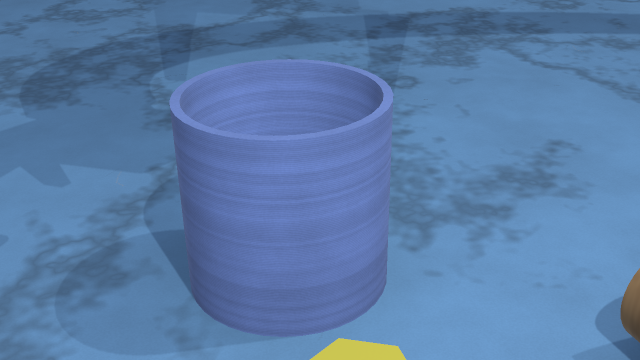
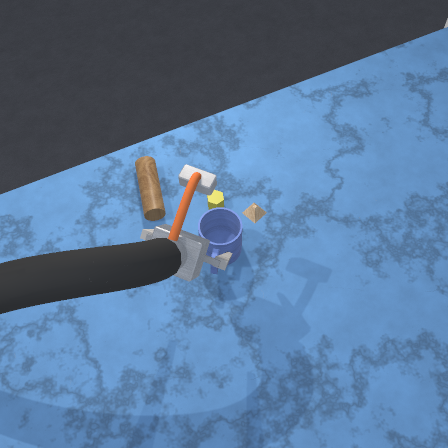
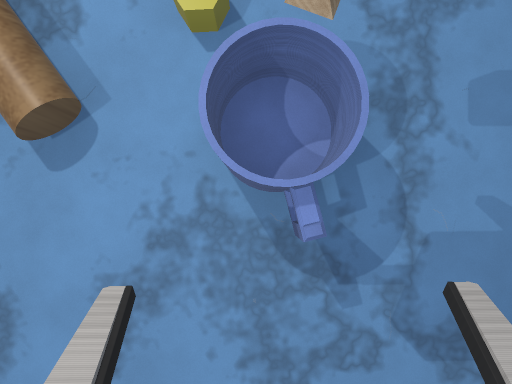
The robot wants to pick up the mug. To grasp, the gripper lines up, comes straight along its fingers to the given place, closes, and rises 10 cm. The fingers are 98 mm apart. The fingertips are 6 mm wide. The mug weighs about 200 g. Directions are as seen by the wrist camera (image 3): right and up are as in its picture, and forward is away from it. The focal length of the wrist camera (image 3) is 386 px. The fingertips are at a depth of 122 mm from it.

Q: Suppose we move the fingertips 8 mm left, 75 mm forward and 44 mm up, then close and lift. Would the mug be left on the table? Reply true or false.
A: false
